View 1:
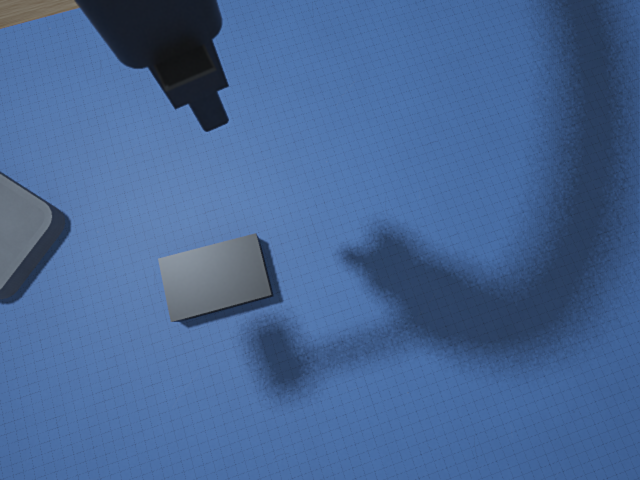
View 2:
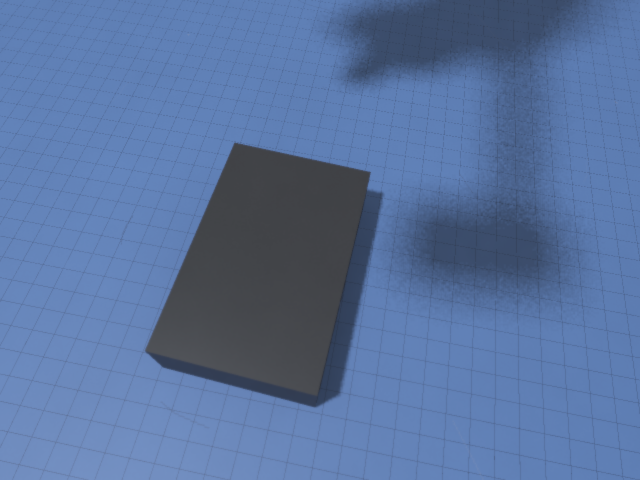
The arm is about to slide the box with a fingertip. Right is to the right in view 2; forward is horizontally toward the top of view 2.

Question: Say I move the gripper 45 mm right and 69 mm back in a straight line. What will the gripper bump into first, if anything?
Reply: Nothing
